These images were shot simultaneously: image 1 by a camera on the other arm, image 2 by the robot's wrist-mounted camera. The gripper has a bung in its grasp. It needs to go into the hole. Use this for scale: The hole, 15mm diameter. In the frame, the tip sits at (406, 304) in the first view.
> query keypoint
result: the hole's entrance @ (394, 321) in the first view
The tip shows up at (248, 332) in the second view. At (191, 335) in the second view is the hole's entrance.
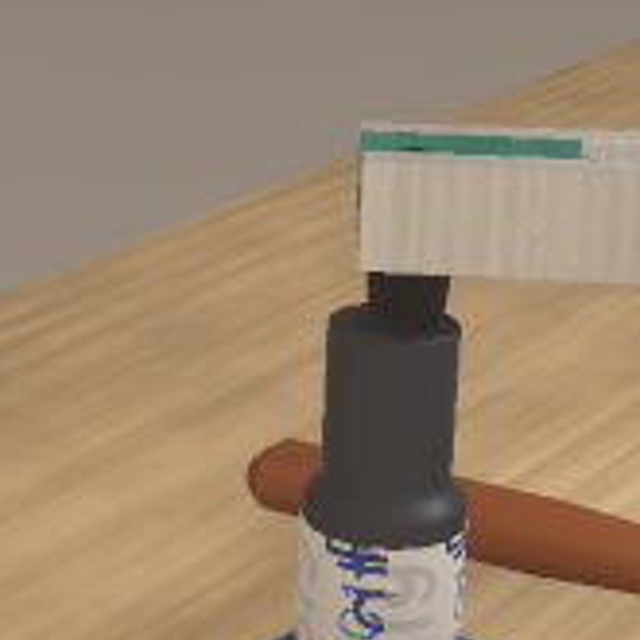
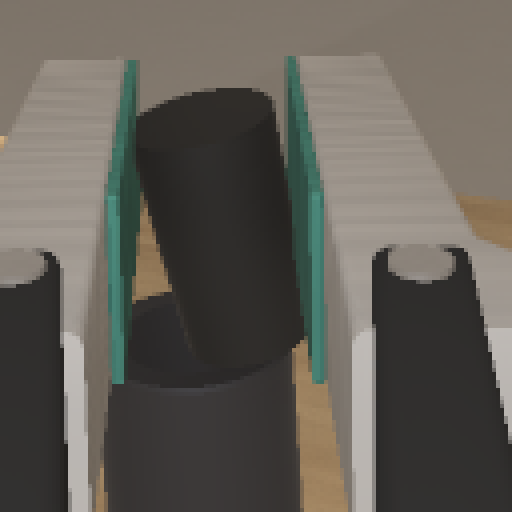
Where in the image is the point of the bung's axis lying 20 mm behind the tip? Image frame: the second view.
(208, 154)
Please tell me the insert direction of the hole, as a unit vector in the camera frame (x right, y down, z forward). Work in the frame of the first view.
[-0.04, 0.97, 0.22]
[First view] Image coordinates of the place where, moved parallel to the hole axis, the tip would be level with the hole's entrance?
(405, 310)
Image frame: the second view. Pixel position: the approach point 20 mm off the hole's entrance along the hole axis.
(178, 155)
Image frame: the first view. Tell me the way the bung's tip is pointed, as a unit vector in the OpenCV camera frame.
[-0.04, 0.93, 0.36]
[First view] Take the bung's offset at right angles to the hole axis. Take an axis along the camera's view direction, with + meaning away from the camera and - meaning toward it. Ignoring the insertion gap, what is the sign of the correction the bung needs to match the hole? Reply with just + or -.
-
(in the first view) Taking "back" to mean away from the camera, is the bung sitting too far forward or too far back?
too far back
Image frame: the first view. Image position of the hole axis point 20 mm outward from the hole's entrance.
(401, 198)
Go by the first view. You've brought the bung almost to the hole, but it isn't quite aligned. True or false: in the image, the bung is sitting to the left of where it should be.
False
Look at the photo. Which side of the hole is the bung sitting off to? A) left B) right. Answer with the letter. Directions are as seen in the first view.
B
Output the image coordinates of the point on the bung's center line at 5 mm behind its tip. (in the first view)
(408, 275)
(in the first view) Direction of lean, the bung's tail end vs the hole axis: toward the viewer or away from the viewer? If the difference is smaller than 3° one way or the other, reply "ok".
Toward
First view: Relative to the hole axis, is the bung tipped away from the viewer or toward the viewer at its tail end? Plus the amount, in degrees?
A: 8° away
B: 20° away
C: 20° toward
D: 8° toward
D
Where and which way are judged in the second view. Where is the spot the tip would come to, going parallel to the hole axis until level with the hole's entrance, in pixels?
(249, 342)
